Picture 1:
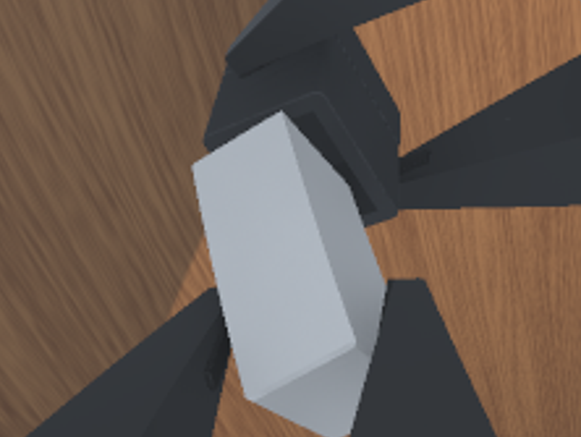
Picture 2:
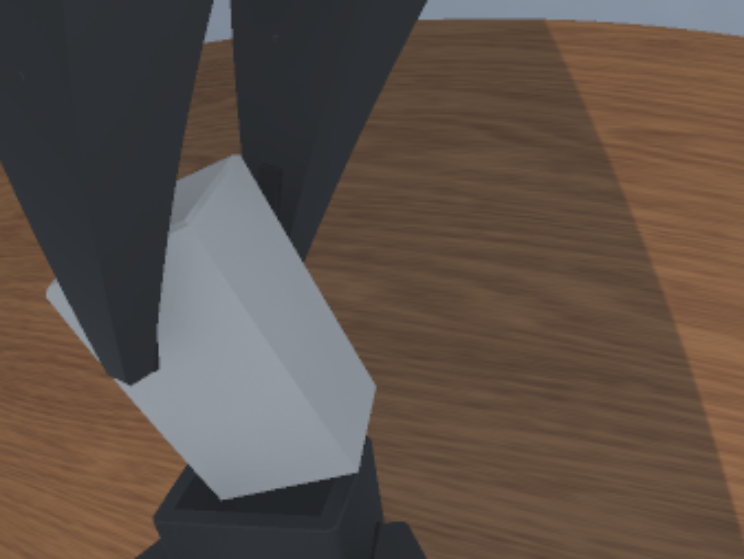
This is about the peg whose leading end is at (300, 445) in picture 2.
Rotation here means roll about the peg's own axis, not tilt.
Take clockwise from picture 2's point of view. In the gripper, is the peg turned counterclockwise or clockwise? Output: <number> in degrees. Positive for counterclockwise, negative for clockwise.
15
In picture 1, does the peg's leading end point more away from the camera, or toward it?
away
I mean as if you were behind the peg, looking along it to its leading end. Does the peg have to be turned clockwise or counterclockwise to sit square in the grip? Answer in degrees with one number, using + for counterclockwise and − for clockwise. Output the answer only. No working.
-15
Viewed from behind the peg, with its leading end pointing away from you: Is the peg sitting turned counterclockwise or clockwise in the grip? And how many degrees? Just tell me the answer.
counterclockwise, 15°
